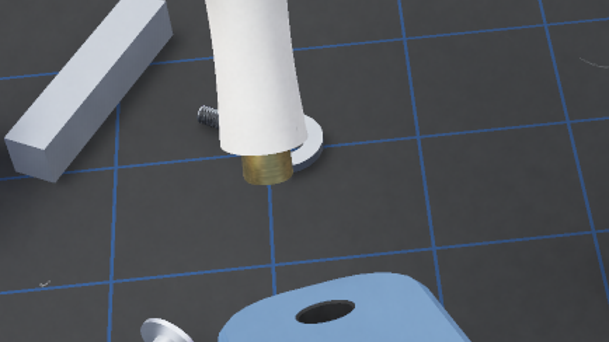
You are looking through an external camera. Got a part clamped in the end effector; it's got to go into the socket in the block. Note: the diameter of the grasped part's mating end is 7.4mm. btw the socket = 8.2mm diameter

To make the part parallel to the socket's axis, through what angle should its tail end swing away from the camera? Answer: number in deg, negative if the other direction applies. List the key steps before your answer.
If it were straight, the part would be seen about 76° from end-on
It's seen about 69° from end-on
Its tail end leans 76 - 69 = 7° toward the camera, so its tip points away from the camera
=> 7
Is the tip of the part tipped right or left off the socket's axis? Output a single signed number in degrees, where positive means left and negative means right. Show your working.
Tip at (268, 176)
20 mm back along its center line: (252, 46)
If it were straight, that would be at (238, 45)
The difference has a component of 13.5 px right
At about 6.95 px/mm, that's 13.5 / 6.95 = 1.9 mm
Its tail end leans asin(1.9 / 20) = 5° that way, so its tip points left
=> 5
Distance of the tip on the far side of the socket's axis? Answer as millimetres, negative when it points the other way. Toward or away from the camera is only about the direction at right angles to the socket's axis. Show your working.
Tip at (268, 176), socket at (325, 311)
Gap along the axis ≈ 18.3 mm
Pushed straight in, it lands at (295, 289)
Its miss has a component of 28.4 px away from the camera
Scale that way ≈ 2.18 px/mm
Offset = 28.4 / 2.18 = 13.0 mm
=> 13.0
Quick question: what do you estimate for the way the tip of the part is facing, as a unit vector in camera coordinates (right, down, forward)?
[0.07, 0.90, 0.44]
